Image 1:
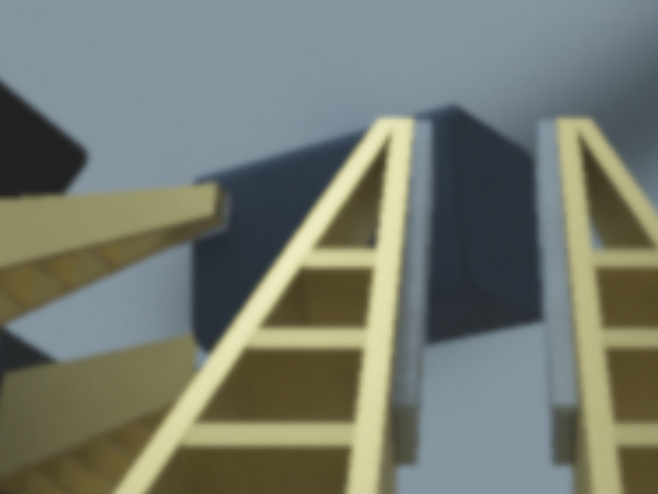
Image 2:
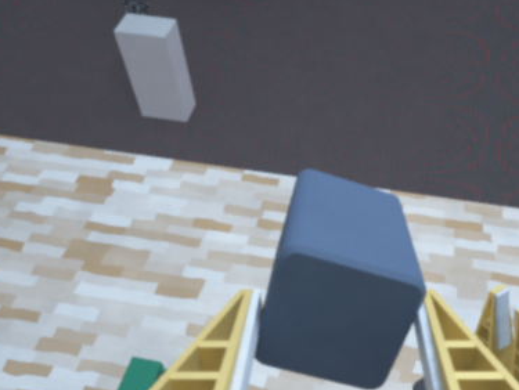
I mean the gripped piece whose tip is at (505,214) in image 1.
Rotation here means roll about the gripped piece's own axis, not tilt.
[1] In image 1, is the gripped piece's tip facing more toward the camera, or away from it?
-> Toward
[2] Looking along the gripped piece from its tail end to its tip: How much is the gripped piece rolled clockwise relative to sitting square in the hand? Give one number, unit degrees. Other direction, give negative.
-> 17
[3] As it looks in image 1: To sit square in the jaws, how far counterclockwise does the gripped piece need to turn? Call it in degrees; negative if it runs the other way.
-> -17
